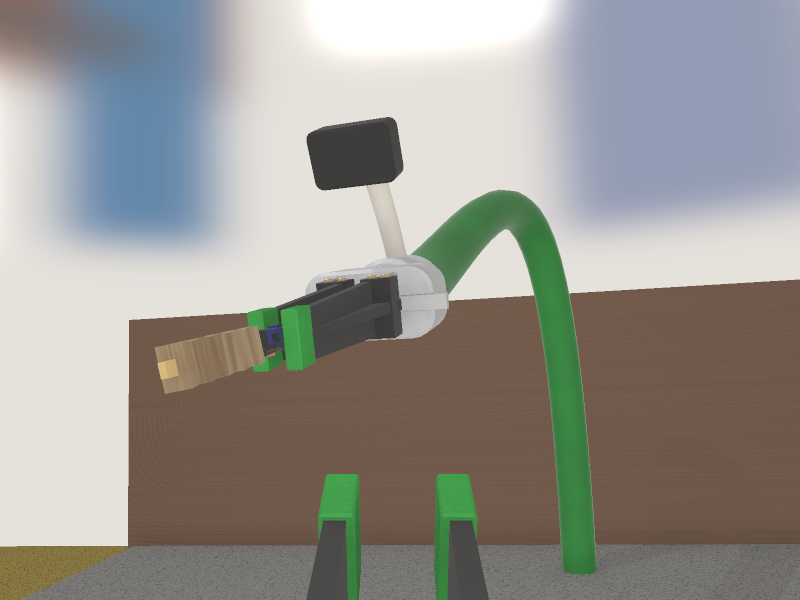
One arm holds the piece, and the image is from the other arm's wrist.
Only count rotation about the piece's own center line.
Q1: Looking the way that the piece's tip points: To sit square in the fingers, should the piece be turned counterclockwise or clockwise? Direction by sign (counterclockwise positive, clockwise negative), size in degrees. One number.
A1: +8

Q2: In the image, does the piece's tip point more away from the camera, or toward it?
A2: Toward
